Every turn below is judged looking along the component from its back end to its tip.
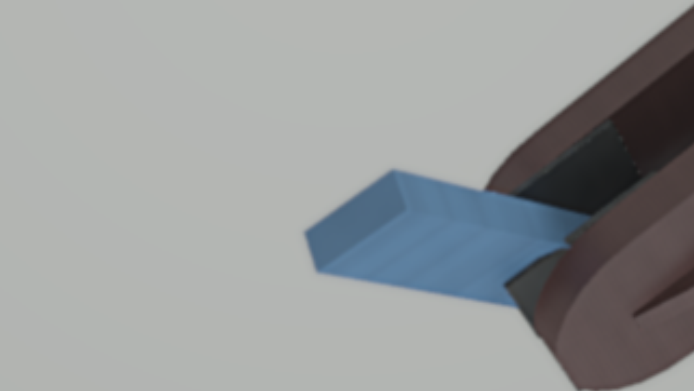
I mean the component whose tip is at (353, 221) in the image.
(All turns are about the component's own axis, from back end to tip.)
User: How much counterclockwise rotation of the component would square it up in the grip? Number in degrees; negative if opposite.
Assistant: -18
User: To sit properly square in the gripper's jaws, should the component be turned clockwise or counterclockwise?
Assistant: clockwise
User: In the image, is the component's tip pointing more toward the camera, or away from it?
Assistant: toward
